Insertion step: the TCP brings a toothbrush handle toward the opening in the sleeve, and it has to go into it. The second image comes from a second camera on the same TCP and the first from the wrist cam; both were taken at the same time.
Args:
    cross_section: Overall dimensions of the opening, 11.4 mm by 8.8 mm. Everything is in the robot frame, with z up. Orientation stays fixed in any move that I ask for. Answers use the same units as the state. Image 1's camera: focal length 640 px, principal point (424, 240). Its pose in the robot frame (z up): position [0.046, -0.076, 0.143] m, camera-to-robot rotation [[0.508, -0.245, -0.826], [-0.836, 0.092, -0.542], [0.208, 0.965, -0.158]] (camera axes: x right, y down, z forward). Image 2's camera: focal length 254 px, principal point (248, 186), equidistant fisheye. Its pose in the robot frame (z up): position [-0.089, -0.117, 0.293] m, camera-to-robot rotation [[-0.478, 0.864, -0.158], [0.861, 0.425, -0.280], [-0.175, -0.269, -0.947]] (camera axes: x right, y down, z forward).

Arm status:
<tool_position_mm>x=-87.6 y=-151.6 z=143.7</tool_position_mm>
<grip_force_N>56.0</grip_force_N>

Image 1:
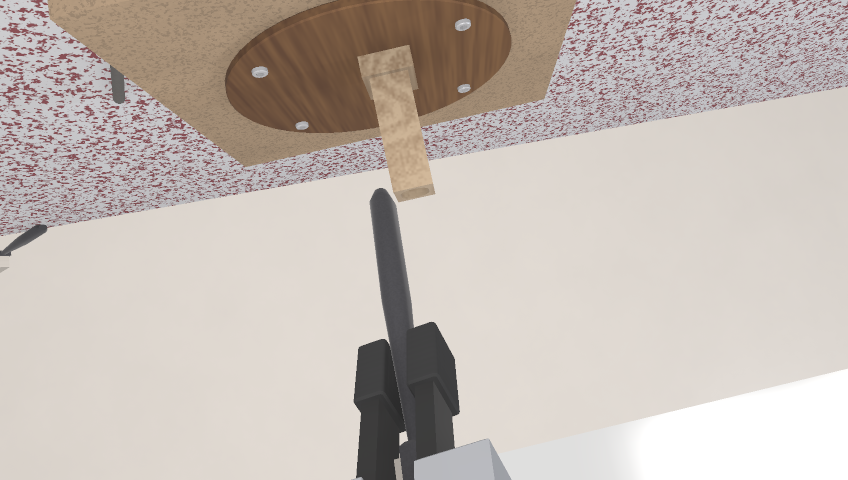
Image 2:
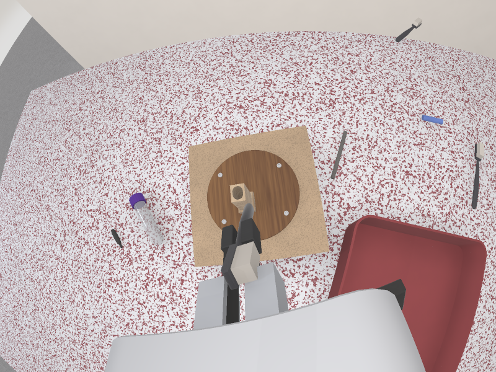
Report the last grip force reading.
56.0 N
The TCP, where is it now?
x=-87.6 y=-151.6 z=143.7
